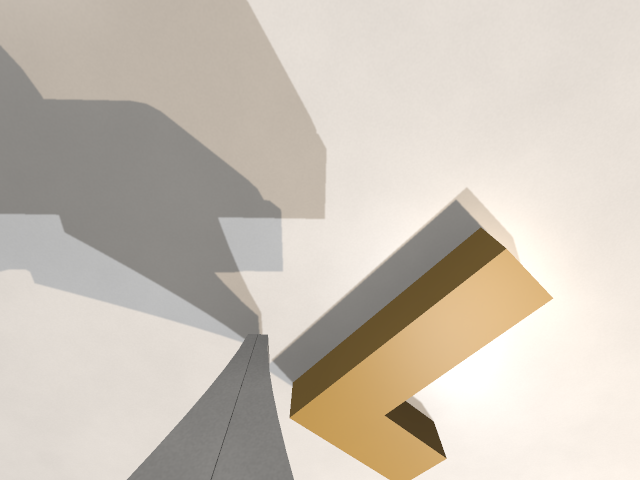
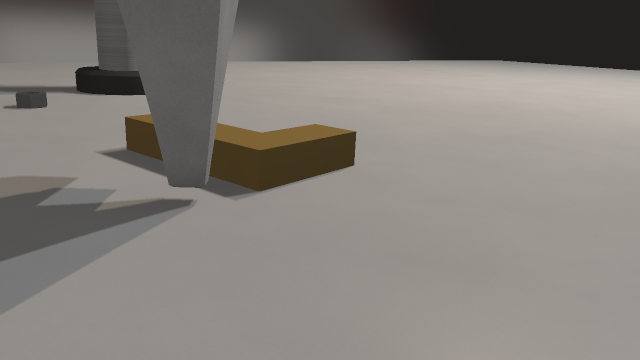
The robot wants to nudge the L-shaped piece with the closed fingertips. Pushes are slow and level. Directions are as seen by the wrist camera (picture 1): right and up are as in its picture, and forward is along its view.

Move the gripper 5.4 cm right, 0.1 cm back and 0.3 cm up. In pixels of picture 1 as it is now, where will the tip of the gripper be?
[401, 338]

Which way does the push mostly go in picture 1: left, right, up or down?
right

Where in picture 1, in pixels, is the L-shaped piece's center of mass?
[398, 373]

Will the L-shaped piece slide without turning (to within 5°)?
No.

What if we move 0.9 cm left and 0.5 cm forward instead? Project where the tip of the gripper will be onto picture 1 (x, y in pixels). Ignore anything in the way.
[238, 341]
